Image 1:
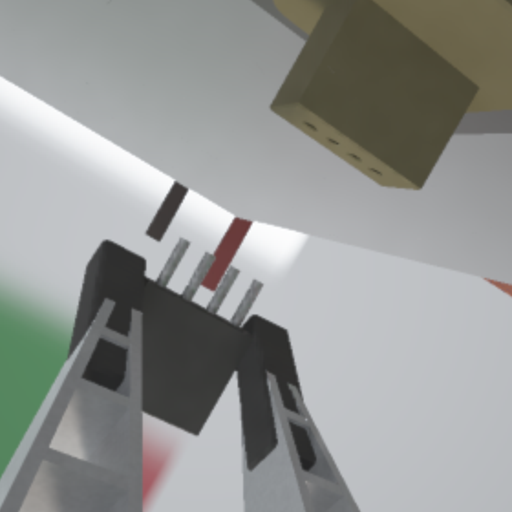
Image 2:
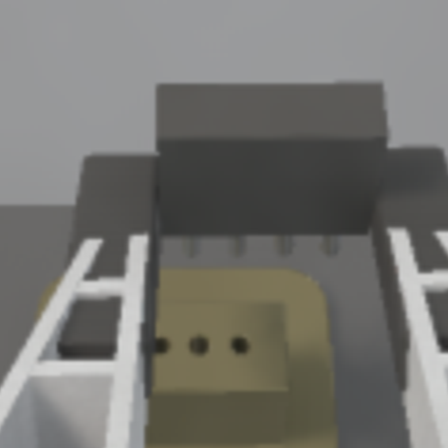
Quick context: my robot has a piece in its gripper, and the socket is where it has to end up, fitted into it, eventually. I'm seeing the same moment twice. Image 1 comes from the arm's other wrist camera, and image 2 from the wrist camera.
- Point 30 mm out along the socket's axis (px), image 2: (176, 235)
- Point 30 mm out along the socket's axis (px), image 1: (257, 300)
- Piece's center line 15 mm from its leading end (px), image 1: (179, 337)
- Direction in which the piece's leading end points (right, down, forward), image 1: [0.49, -0.87, -0.03]
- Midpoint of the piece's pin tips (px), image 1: (223, 261)
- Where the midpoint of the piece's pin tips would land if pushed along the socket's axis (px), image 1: (302, 121)
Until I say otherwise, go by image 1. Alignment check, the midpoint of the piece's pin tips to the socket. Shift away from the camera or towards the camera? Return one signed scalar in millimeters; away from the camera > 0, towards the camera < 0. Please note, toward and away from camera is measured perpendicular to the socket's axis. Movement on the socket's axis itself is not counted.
3.8
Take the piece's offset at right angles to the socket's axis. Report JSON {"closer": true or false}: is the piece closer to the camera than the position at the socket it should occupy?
{"closer": true}
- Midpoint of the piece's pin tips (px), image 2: (260, 248)
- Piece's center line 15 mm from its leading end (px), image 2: (265, 181)
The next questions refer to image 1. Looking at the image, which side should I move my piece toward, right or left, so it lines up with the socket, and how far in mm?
Right, 8.4 mm
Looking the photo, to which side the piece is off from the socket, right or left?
Left
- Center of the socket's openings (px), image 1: (343, 149)
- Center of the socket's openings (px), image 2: (180, 345)
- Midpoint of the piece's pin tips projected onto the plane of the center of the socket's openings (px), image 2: (253, 346)
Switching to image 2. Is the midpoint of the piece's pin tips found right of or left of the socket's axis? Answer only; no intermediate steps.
Right
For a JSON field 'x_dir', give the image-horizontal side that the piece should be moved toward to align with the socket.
left
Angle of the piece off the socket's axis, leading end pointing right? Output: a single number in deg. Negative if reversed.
0
